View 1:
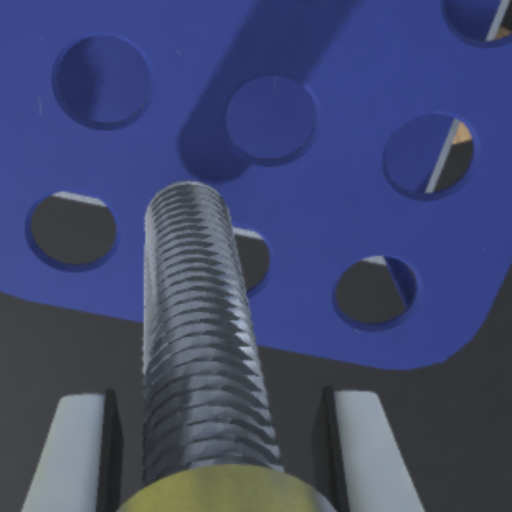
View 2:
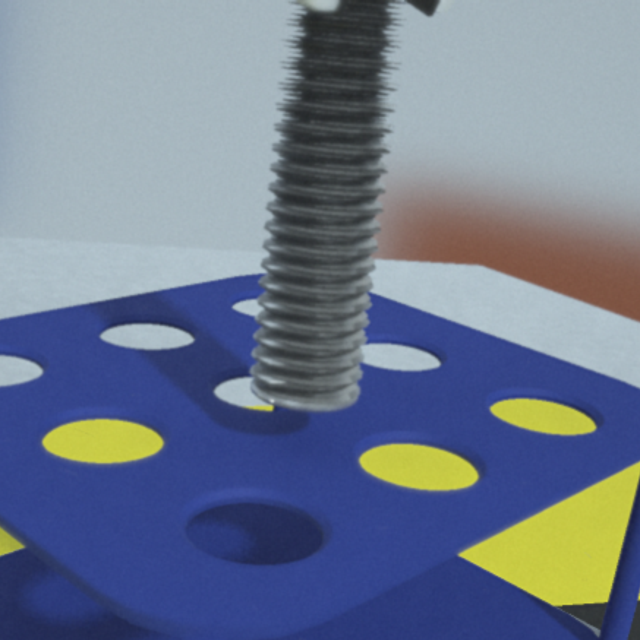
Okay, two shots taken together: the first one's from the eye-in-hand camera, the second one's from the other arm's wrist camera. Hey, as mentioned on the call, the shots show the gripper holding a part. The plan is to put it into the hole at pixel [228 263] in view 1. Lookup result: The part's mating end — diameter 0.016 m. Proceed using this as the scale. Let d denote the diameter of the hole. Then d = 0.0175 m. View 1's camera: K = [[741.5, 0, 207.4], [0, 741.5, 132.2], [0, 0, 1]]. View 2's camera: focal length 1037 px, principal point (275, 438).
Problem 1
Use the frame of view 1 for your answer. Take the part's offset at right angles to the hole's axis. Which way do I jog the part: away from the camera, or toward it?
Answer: away

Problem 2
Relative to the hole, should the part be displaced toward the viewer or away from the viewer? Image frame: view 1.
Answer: Away from the viewer

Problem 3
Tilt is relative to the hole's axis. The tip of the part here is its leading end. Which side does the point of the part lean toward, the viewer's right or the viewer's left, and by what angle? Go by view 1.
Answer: The viewer's left, 3°

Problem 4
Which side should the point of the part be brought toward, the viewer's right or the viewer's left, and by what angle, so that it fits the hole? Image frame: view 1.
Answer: The viewer's right, 3°

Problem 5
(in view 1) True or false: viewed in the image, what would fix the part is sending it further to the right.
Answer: True
